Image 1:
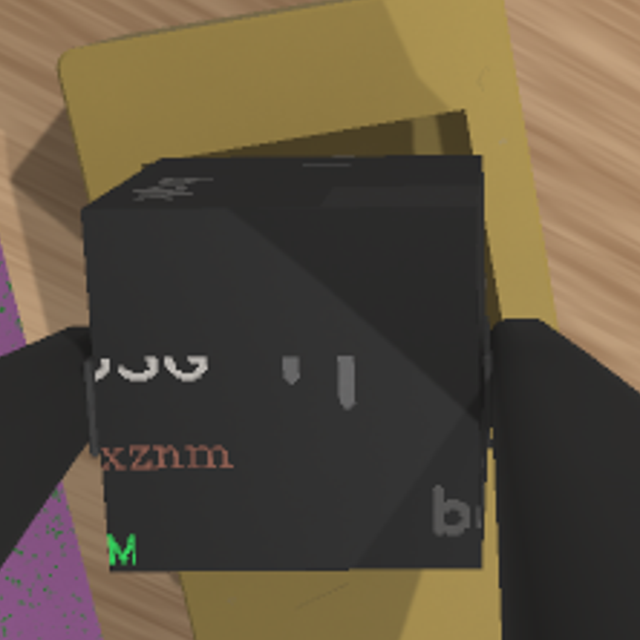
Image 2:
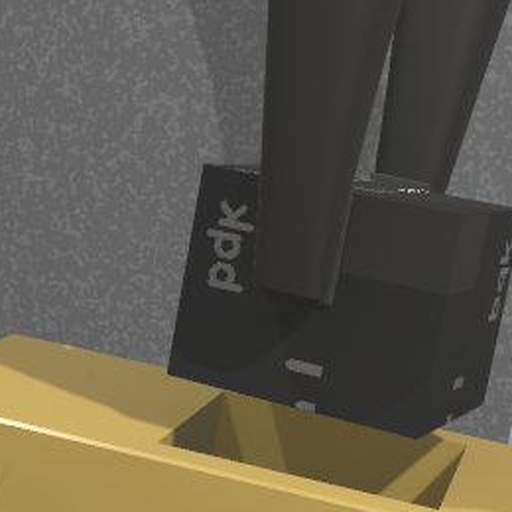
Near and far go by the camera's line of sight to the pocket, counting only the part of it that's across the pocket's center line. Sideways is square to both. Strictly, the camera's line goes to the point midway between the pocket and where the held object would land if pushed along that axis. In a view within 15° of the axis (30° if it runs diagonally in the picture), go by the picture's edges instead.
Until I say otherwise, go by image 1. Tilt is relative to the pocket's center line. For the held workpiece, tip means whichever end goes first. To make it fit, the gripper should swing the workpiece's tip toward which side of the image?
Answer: Left

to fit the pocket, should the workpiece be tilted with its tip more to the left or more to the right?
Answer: left

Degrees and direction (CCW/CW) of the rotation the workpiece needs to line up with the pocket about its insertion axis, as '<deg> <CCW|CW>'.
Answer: 8.9 CCW

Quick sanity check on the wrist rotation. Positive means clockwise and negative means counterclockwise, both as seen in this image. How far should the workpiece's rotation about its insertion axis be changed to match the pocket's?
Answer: -8.9°

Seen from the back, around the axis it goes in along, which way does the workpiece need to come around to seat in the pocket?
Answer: Counterclockwise
